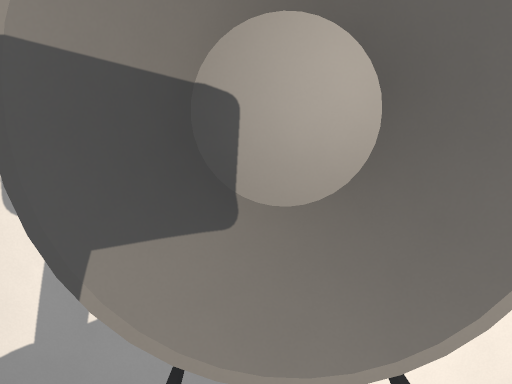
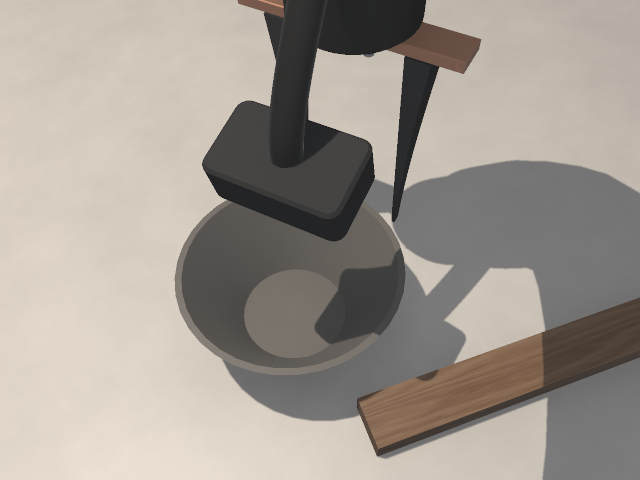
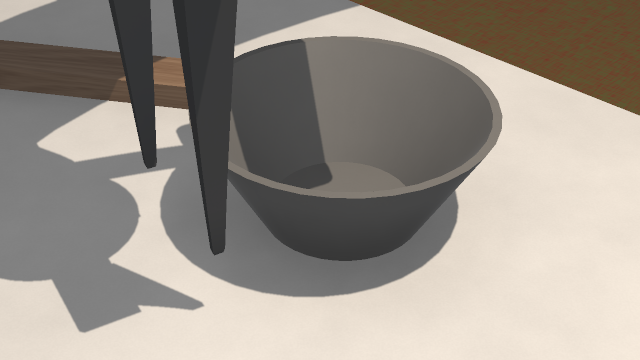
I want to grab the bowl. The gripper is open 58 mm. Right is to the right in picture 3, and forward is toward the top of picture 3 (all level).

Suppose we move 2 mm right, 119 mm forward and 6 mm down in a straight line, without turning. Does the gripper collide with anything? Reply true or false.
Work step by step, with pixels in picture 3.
Path of the gripper's tip: (182, 206) to (218, 67)
Height above the table: 28 mm to 22 mm
After 18 mm, a finger hits the bowl at (228, 166).
Answer: true
